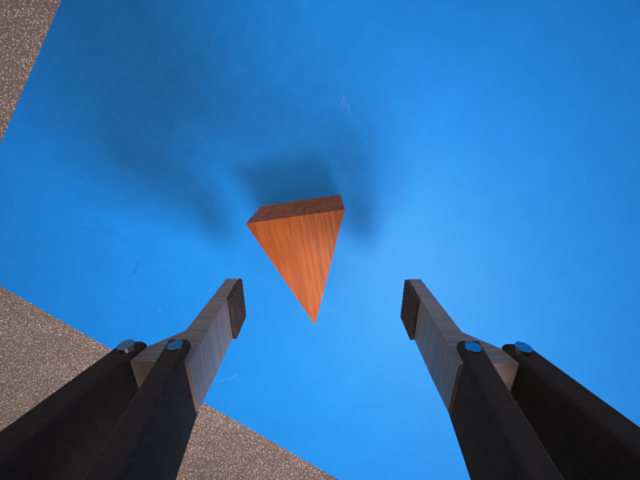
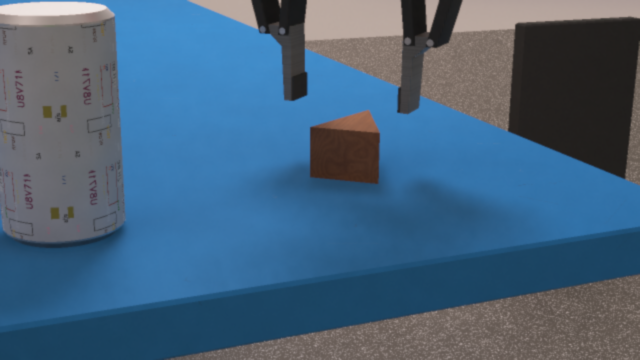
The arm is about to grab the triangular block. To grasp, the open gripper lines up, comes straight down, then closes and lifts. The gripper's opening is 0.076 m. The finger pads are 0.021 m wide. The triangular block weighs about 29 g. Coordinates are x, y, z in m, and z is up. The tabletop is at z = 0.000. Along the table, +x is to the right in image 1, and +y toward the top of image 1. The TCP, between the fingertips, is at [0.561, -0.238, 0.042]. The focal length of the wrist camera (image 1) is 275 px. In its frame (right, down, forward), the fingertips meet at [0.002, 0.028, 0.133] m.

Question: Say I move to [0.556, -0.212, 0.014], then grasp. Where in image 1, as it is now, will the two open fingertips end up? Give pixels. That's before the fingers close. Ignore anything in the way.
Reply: [244, 228] and [383, 228]

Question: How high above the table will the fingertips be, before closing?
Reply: 0.014 m

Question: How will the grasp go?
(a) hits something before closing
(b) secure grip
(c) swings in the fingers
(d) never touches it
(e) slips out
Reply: b
